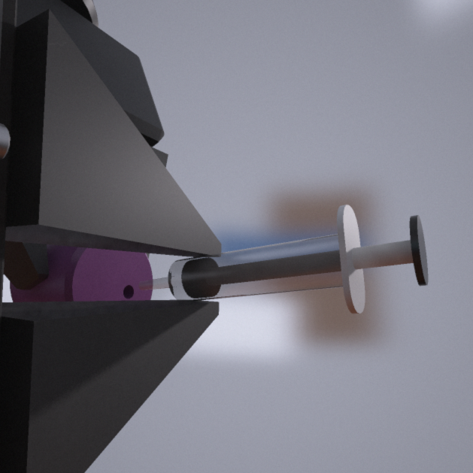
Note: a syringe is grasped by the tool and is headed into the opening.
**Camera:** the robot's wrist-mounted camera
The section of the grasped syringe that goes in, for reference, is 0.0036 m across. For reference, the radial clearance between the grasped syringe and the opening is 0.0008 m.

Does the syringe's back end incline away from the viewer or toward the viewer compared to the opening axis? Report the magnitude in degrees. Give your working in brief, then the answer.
If it were straight, the syringe would be seen about 45° from end-on
It's seen about 45° from end-on
Its back end leans 45 - 45 = 0°
Answer: 0°

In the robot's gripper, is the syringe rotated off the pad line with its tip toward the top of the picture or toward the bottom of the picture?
Down

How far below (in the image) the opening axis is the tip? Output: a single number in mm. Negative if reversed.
-2.4

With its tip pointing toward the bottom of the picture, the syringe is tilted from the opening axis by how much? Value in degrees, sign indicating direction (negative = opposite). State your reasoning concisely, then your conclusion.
Tip at (141, 285)
50 mm back along its center line: (279, 268)
If it were straight, that would be at (281, 293)
The difference has a component of 24.6 px toward the top of the picture
At about 3.78 px/mm, that's 24.6 / 3.78 = 6.5 mm
Its back end leans asin(6.5 / 50) = 7° that way, so its tip points toward the bottom of the picture
Answer: 7

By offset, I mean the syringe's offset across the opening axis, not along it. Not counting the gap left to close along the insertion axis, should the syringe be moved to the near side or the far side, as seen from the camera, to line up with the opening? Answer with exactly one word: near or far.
far

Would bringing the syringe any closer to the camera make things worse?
Yes
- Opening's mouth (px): (128, 292)
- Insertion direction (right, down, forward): [-0.87, -0.02, 0.49]
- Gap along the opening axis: 16.8 mm
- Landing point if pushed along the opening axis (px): (106, 283)
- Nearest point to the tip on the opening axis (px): (162, 294)
